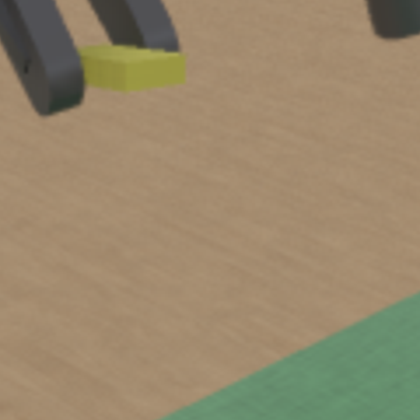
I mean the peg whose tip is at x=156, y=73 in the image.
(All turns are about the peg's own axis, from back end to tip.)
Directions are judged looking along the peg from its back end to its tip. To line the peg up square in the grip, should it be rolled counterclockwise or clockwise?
clockwise
